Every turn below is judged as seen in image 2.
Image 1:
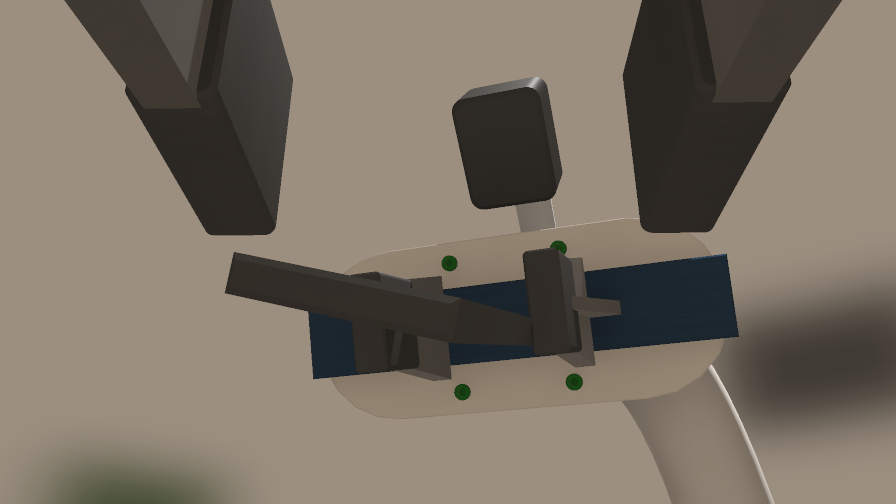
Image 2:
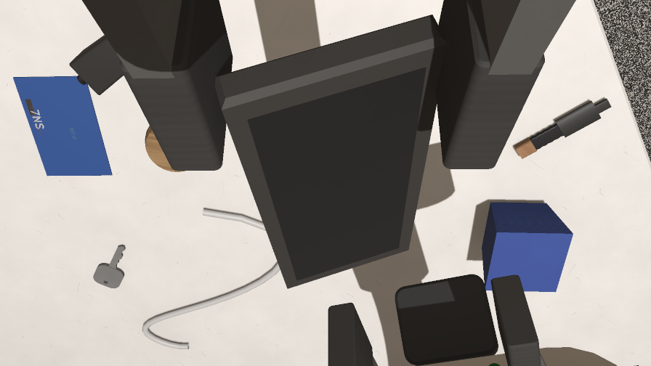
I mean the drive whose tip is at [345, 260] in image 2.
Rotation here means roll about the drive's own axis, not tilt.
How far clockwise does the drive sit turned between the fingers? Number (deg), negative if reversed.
-18
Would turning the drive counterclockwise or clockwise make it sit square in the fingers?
Clockwise
